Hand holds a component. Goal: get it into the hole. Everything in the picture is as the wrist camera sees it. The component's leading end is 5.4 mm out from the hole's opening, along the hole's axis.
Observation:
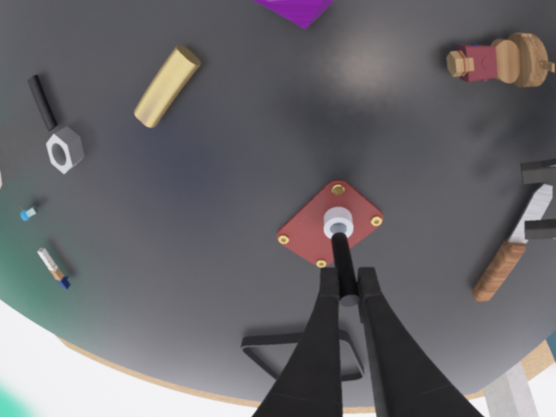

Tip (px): (339, 238)
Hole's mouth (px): (338, 229)
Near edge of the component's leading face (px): (338, 232)
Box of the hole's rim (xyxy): [330, 222, 346, 235]
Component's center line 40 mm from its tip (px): (349, 299)
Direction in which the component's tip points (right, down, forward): [-0.07, -0.56, 0.83]
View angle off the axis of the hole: 40°
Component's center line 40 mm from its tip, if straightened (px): (342, 299)
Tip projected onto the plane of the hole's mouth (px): (338, 232)
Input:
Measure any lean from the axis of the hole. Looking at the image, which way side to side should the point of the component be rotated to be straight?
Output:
Right
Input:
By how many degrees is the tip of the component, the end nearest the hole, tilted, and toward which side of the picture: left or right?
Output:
5° to the left
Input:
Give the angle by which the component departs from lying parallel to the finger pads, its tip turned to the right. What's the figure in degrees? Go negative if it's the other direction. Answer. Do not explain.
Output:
-5
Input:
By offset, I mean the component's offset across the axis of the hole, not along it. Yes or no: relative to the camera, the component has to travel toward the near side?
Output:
Yes
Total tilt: 5°
